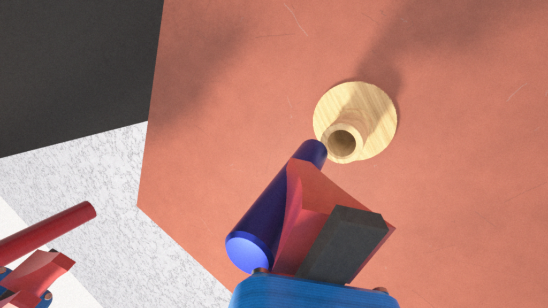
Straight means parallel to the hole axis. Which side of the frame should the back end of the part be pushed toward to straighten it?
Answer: Left

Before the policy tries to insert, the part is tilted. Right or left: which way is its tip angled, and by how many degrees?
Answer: Left, 4 degrees

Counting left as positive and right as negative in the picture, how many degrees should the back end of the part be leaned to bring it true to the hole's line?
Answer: 4°

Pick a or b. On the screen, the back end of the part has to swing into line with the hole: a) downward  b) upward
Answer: b

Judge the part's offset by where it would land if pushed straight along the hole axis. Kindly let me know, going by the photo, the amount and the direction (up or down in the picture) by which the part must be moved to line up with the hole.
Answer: Up, 3.7 mm

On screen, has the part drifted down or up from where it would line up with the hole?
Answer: Down

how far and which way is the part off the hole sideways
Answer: 16.1 mm left
